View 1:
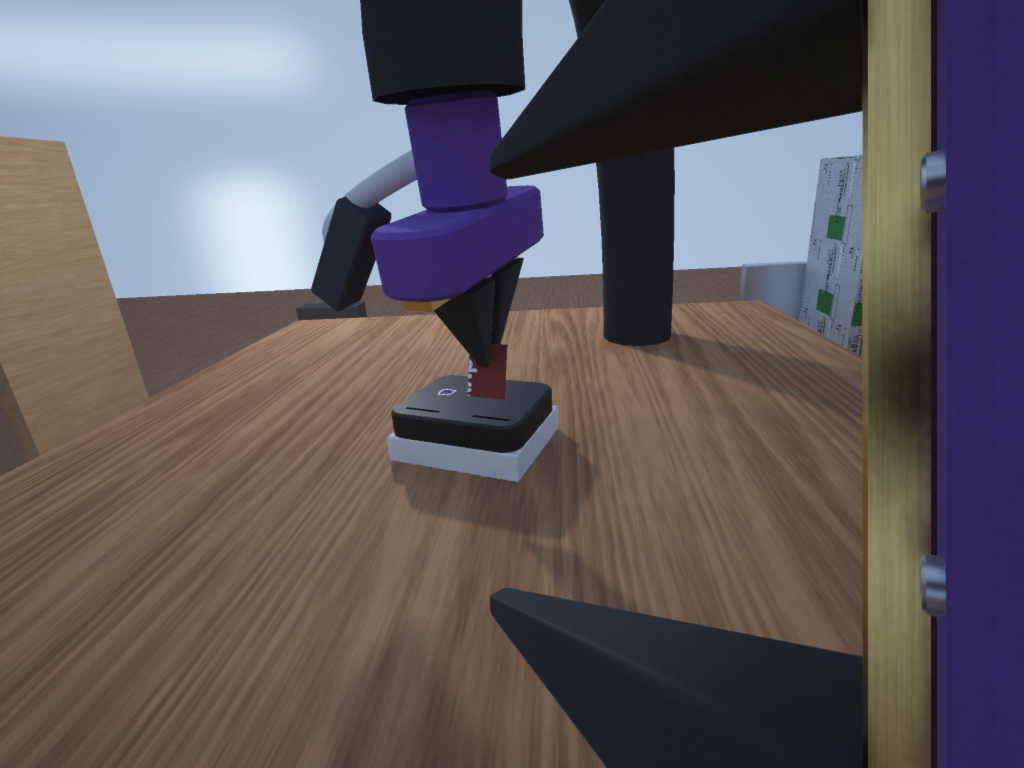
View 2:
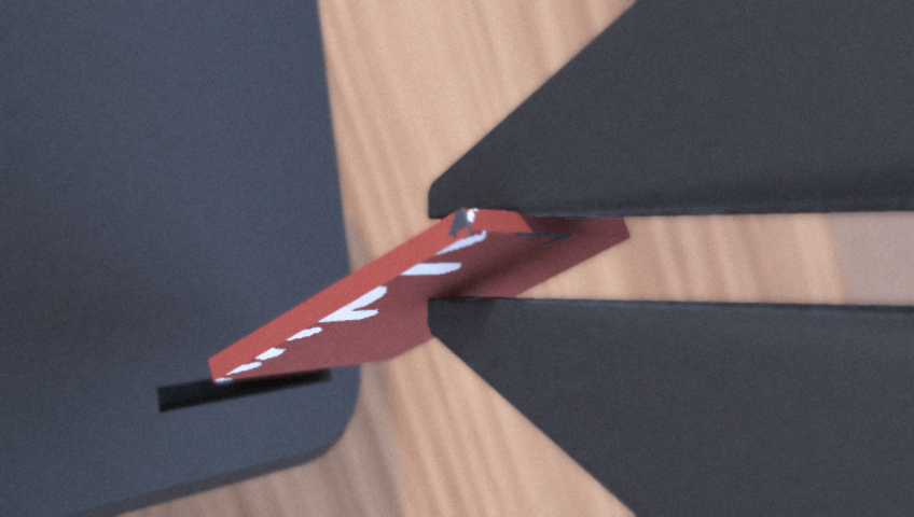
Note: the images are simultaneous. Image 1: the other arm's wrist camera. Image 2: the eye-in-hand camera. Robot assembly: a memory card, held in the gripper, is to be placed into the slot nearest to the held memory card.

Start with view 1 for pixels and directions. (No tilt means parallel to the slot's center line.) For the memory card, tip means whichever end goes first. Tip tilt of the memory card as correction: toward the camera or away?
As correction, the tip should be tilted 15° away from the camera.

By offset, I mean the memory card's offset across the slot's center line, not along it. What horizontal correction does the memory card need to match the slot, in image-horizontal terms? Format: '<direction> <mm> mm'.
right 1.9 mm

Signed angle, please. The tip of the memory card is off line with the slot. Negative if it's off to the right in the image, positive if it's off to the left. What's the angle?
7°

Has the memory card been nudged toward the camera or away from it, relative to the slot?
Away from it
